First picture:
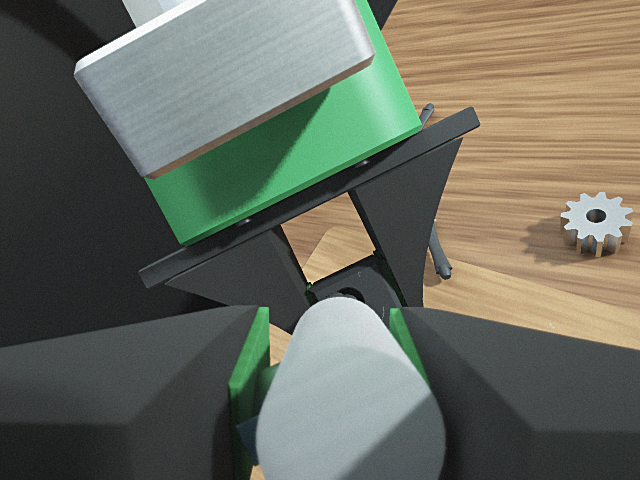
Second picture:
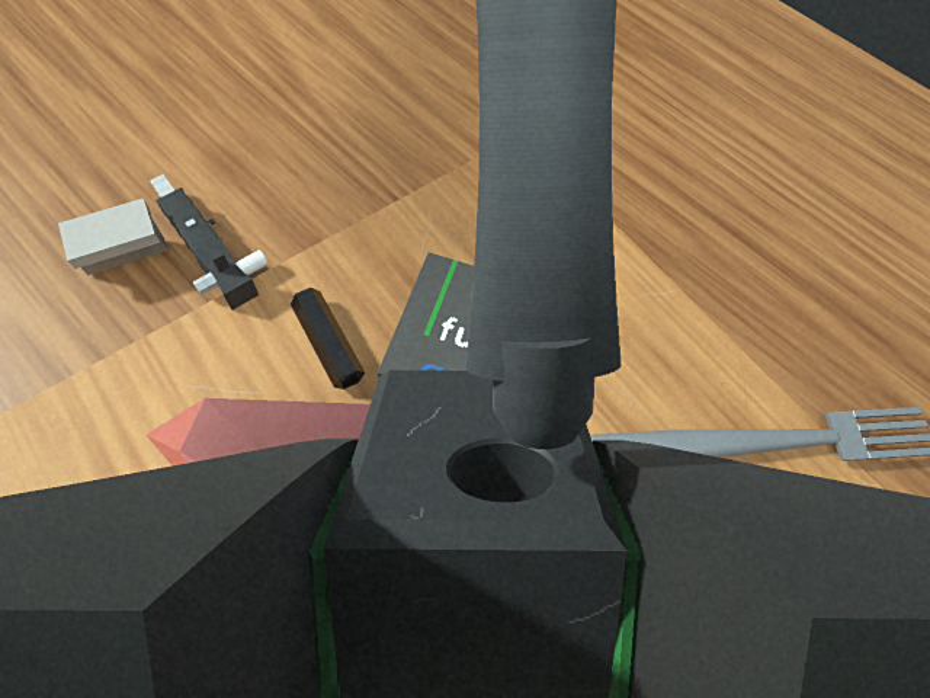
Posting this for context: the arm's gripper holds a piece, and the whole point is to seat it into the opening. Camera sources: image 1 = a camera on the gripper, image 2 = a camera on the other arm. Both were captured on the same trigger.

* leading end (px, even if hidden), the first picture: x=335, y=305
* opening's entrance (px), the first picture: x=348, y=303
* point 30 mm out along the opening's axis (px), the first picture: x=349, y=324
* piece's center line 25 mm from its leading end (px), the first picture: x=337, y=321
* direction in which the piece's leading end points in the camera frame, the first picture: [0.02, 0.02, 1.00]
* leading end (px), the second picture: x=542, y=430
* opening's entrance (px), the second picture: x=502, y=467
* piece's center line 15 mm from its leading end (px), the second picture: x=544, y=240
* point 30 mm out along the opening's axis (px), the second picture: x=511, y=73
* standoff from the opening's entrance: 4.5 mm
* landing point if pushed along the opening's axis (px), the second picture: x=539, y=478
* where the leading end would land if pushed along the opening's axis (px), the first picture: x=336, y=303
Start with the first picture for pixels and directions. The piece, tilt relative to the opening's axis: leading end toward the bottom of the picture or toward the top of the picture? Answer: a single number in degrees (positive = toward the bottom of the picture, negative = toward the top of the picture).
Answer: +1
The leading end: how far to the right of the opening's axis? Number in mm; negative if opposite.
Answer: -3.4
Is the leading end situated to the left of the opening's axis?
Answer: yes
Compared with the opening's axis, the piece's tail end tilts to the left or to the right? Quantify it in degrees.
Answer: right, 2 degrees
